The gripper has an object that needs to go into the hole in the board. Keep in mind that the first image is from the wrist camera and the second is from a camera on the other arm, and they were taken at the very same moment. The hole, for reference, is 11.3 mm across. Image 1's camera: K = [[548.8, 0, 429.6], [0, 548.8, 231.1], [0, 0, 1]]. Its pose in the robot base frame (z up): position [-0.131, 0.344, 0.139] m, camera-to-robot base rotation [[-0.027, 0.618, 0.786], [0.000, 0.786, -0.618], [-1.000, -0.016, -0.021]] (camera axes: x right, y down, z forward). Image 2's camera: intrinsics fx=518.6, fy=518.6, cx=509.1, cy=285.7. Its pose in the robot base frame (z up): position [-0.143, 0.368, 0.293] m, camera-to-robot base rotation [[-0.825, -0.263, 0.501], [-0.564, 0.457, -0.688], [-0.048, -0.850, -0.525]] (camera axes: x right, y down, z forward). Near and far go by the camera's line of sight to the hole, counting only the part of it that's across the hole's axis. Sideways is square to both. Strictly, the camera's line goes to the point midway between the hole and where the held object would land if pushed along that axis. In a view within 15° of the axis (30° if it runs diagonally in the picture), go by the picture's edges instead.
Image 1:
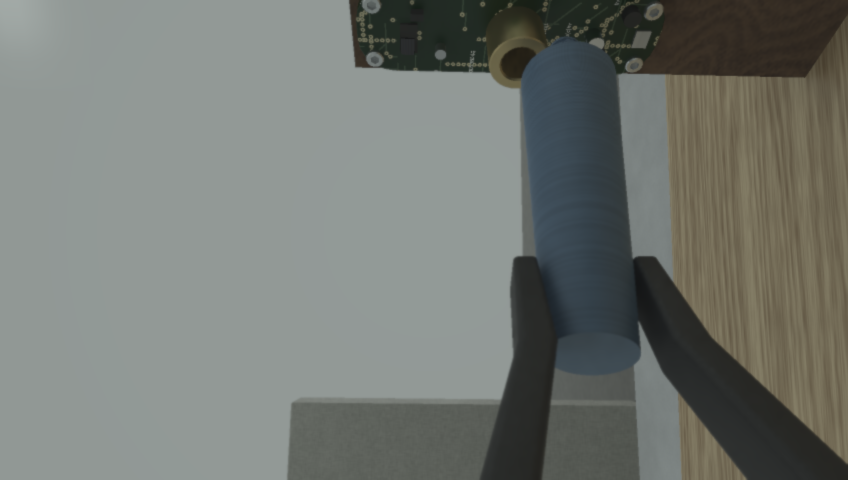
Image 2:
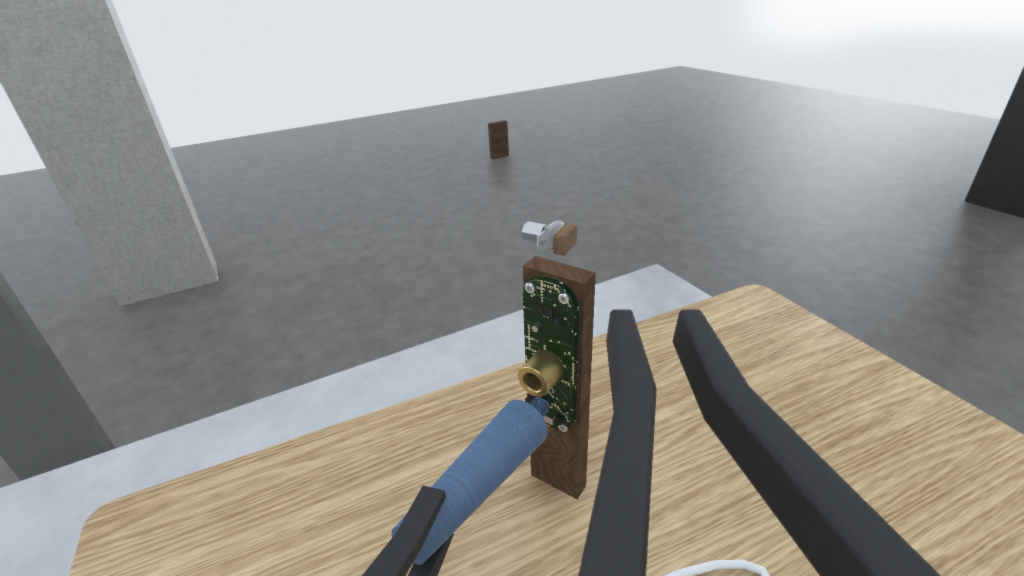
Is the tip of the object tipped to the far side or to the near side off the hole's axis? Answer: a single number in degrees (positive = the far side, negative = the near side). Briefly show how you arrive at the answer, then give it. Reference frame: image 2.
If it were straight, the object would be seen about 53° from end-on
It's seen about 48° from end-on
Its rear end leans 53 - 48 = 5° to the near side, so its tip points to the far side
Final answer: 5
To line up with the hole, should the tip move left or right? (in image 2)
left
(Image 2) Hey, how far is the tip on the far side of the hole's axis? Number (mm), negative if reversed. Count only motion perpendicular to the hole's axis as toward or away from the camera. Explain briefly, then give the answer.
Image 2: tip at (541, 405), hole at (532, 382)
Image 1: tip at (564, 50), hole at (519, 64)
Let g be the gap along the axis, d the offset away from image 2's camera, and s the offset to the right in image 2
s ≈ 11.1 mm
In image 2 it looks 5.3 mm out along the axis: 0.79 g + 0.62 d - 0.02 s = 5.3
In image 1 it looks 13.7 mm across the axis (right is positive): 0.69 d + 0.73 s = 13.7
Solving: g = 0.6 mm, d = 8.1 mm
Final answer: 8.1
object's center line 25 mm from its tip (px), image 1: (569, 102)
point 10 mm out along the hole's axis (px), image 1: (523, 84)
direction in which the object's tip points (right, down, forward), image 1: [0.10, -0.77, 0.62]
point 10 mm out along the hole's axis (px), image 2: (521, 394)
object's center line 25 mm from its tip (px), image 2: (515, 432)
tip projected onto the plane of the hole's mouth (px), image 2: (541, 404)
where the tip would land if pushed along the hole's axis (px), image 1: (564, 49)
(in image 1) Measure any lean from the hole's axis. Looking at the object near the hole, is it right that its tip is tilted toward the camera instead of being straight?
No
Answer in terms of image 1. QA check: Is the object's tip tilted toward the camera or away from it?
The tip is tilted 3° away from the camera.
